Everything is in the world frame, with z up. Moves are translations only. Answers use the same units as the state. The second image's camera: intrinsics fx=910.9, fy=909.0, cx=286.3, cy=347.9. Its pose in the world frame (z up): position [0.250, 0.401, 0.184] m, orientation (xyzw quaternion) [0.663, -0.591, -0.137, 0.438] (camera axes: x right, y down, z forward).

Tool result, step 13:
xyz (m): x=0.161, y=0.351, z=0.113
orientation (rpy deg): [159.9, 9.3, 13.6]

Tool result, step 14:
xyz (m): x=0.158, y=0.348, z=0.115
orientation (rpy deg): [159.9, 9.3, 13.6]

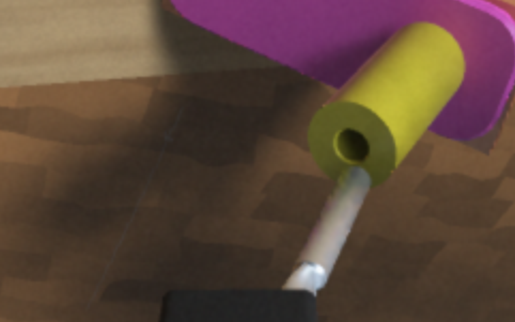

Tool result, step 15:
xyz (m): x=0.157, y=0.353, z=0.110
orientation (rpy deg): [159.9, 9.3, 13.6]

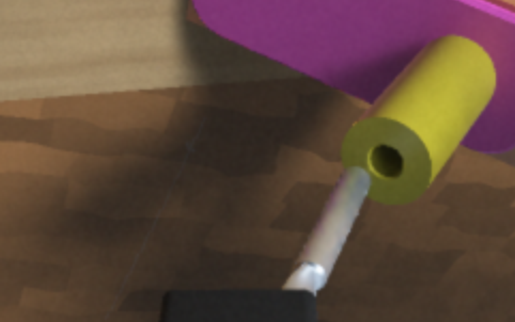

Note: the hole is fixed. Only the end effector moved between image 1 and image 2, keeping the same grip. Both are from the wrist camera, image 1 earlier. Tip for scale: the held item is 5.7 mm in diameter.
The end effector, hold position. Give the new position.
x=0.157, y=0.353, z=0.110

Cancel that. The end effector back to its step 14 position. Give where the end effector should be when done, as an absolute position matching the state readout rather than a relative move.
x=0.158, y=0.348, z=0.115
